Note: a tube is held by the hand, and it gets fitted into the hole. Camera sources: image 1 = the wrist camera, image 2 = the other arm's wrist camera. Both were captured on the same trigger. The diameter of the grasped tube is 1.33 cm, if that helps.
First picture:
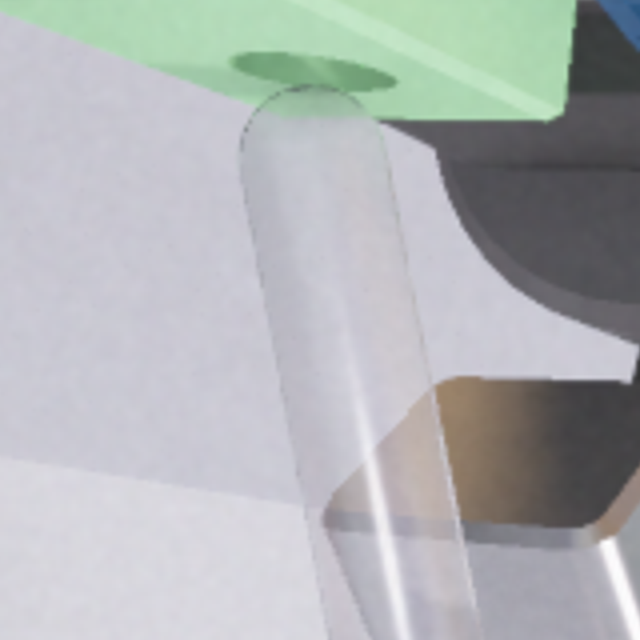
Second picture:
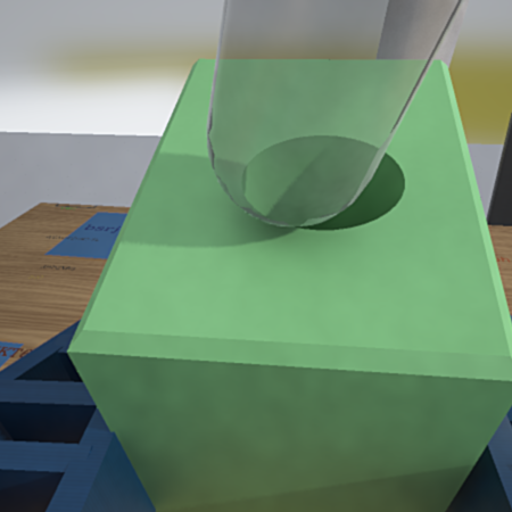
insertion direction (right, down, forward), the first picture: [0.11, -0.99, 0.07]

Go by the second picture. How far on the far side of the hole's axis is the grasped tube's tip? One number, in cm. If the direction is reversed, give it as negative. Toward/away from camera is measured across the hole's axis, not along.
-0.38

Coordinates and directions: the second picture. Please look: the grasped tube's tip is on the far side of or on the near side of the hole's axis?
near side
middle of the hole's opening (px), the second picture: x=322, y=178

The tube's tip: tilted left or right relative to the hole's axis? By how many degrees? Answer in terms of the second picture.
left, 15°
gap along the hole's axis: 0.05 cm

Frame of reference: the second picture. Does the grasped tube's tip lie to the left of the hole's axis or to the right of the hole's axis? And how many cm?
left, 0.42 cm
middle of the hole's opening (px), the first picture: x=312, y=72
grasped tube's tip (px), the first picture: x=298, y=88
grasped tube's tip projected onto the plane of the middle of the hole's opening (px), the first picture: x=299, y=82

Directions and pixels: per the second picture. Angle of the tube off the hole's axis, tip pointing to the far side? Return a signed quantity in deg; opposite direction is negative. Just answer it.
+9
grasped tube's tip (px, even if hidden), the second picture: x=274, y=198
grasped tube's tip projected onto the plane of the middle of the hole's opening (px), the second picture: x=274, y=203
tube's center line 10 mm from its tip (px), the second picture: x=306, y=97
